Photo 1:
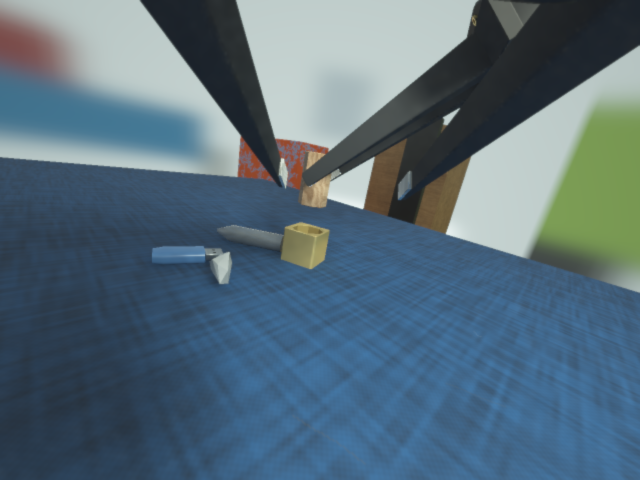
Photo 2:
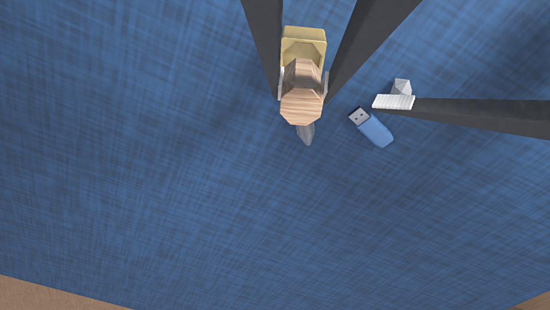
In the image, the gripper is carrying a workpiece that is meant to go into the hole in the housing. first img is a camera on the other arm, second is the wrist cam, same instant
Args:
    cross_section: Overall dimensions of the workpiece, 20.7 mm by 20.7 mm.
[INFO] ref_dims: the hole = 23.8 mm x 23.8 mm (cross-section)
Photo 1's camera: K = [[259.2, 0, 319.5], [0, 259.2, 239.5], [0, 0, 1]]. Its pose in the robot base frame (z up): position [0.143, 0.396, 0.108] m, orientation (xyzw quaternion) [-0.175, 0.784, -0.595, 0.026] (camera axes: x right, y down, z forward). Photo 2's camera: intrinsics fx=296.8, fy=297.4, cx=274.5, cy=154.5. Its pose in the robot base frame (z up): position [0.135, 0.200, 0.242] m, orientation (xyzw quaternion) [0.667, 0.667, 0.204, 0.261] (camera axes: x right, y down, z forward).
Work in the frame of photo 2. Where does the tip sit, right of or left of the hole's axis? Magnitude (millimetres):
right, 0.2 mm
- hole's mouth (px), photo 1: (308, 228)
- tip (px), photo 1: (311, 204)
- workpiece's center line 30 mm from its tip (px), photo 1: (318, 166)
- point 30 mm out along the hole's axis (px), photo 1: (314, 192)
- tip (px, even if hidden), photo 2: (301, 75)
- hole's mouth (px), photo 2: (301, 62)
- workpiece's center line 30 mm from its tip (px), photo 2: (300, 99)
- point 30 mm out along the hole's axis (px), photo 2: (300, 82)
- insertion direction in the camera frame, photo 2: [0.08, -0.62, 0.78]
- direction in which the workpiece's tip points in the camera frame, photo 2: [0.08, -0.62, 0.78]
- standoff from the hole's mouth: 20.0 mm
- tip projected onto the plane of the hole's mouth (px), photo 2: (301, 62)
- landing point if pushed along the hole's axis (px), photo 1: (307, 228)
